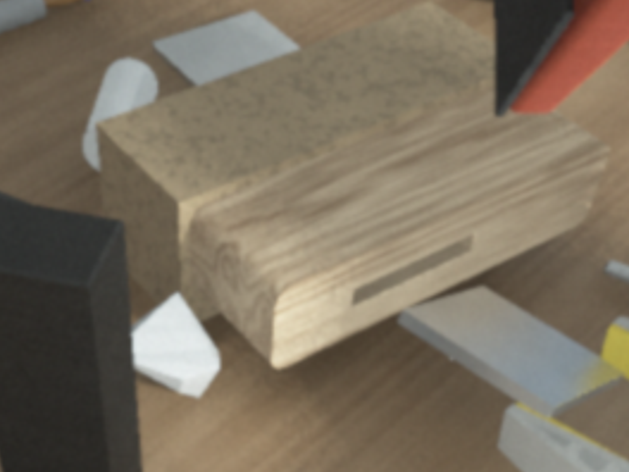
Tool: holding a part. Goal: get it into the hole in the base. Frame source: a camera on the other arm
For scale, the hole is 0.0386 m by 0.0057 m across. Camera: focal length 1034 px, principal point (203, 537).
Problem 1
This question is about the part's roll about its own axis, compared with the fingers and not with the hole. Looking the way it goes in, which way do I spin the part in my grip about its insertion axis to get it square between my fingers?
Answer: Counterclockwise

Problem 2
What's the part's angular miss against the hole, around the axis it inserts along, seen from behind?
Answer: 21 degrees clockwise

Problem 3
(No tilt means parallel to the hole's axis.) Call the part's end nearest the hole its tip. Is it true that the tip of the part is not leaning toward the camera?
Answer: No

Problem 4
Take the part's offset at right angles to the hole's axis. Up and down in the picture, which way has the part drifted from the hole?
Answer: Down

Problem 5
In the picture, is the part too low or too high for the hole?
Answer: It's too low in the picture.

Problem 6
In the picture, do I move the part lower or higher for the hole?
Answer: Move it higher in the picture.

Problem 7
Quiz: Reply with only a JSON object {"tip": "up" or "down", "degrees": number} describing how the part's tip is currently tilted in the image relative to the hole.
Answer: {"tip": "down", "degrees": 7}

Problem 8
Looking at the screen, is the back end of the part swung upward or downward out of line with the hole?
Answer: upward

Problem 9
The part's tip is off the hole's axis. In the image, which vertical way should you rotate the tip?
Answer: Up
